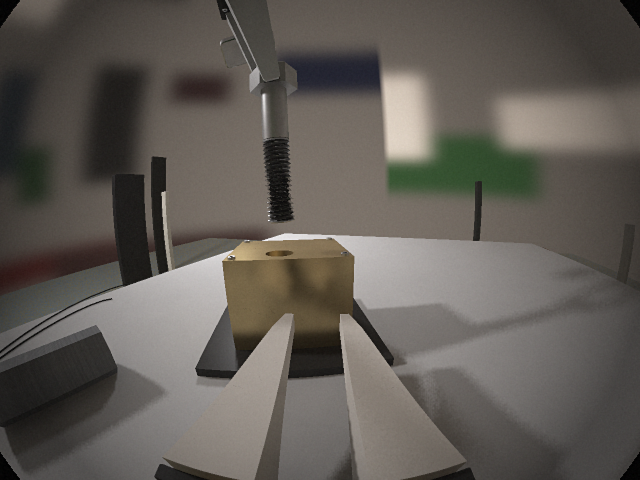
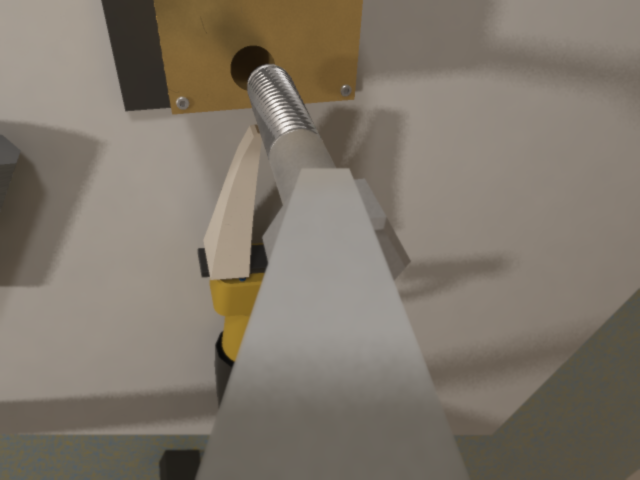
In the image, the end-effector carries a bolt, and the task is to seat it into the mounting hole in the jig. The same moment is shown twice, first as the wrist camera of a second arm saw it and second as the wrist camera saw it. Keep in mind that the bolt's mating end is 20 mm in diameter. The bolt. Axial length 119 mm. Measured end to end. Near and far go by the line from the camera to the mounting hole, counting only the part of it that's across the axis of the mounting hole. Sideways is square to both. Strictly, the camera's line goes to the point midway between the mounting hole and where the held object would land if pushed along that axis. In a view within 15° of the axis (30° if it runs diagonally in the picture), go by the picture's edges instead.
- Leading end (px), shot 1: (281, 221)
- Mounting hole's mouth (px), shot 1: (279, 253)
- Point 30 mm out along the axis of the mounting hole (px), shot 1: (278, 212)
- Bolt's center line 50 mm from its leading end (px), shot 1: (276, 153)
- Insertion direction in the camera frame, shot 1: [0.01, 0.99, 0.17]
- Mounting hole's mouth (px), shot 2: (253, 69)
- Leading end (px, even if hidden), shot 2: (269, 86)
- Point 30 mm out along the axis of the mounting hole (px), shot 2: (267, 92)
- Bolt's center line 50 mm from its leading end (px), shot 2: (292, 142)
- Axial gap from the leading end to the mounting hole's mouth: 23.6 mm
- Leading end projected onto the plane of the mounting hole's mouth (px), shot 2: (258, 68)
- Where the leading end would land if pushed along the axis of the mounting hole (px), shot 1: (282, 253)
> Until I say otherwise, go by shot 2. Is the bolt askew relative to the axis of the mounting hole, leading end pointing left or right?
Right
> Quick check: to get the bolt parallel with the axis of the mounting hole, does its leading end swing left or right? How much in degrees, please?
Left, 4.0 degrees
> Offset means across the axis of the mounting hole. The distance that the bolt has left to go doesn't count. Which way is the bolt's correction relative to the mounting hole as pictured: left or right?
Left
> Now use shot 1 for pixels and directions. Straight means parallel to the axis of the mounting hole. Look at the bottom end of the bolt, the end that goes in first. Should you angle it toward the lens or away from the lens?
toward
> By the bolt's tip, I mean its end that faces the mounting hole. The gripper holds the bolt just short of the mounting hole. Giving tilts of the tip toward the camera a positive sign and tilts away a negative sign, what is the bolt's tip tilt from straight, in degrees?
-1.8°
